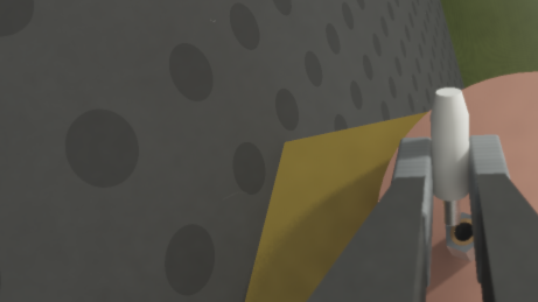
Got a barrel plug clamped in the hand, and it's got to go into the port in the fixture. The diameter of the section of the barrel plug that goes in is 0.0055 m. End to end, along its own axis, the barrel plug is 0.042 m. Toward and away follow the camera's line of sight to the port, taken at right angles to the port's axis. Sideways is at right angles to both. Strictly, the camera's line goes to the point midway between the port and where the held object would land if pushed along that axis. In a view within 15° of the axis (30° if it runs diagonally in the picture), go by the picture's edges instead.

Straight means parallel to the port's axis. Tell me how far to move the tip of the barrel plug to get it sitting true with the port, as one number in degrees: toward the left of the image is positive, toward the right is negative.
-22.0°
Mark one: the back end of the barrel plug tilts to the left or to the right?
right
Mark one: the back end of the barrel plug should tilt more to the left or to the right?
left
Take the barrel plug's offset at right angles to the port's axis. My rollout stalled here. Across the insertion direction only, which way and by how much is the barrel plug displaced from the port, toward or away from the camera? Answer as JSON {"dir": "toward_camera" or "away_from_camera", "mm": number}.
{"dir": "away_from_camera", "mm": 3}
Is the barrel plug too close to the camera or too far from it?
Too far
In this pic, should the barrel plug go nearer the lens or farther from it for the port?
Nearer
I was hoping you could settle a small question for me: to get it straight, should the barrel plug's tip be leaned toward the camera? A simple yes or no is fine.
No
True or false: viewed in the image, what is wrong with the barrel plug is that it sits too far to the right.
False
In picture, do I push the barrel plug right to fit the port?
Yes
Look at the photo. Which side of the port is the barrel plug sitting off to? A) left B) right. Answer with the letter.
A
